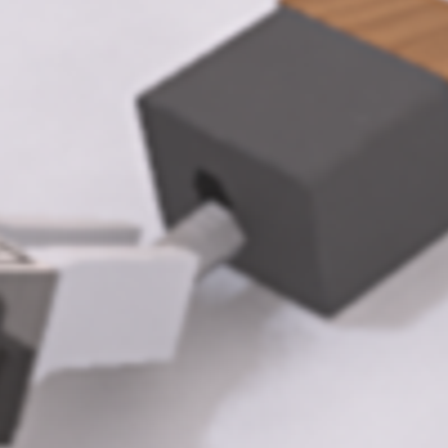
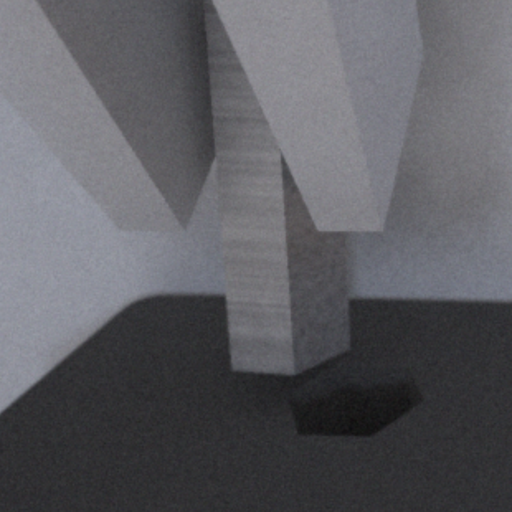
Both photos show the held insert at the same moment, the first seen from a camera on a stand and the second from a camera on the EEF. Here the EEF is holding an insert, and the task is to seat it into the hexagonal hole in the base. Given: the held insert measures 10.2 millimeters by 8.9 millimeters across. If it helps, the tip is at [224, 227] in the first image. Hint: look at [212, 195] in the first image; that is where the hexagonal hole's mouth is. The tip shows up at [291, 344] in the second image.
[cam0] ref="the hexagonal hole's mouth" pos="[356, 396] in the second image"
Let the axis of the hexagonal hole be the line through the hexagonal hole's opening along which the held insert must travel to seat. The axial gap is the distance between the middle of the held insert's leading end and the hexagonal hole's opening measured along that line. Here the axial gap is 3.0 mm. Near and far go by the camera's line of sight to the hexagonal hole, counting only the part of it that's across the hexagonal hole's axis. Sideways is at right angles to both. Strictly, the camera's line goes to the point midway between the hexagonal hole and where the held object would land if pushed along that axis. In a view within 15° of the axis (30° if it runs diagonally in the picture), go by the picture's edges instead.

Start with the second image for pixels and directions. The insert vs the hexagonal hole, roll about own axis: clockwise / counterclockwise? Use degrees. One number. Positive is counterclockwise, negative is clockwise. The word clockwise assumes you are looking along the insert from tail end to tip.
-5
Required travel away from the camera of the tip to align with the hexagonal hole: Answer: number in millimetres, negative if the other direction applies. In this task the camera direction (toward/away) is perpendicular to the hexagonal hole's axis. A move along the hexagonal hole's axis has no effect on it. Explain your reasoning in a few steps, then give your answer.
The second image: tip at [291, 344], hexagonal hole at [356, 396]
The first image: tip at [224, 227], hexagonal hole at [212, 195]
Let g be the gap along the axis, d the offset away from the second image's camera, and s the offset to the right in the second image
s ≈ -4.6 mm
In the second image it looks 5.0 mm out along the axis: 0.85 g + 0.53 d + 0.02 s = 5.0
In the first image it looks 5.9 mm across the axis (down is positive): 0.95 d - 0.31 s = 5.9
Solving: g = 3.1 mm, d = 4.7 mm
Answer: -4.7
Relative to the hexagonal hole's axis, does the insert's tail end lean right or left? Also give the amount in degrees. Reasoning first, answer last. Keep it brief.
Tip at [291, 344]
10 mm back along its center line: [283, 229]
If it were straight, that would be at [281, 231]
The difference has a component of 2.6 px right
At about 13.48 px/mm, that's 2.6 / 13.48 = 0.2 mm
Its tail end leans asin(0.2 / 10) = 1° that way, so its tip points left
Answer: Right, 1 degree
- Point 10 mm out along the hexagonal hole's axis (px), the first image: [168, 224]
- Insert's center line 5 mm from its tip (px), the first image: [202, 243]
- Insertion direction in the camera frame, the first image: [0.67, -0.44, 0.60]
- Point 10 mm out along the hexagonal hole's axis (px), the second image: [348, 282]
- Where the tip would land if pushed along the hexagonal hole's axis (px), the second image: [293, 377]
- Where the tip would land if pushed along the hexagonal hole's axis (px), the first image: [237, 218]
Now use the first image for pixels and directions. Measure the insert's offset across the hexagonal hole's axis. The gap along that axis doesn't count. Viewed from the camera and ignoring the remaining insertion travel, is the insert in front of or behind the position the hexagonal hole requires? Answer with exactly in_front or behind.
in_front
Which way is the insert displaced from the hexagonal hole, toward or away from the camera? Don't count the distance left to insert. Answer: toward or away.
toward
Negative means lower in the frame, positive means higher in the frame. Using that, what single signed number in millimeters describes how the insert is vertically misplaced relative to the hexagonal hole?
-5.9 mm
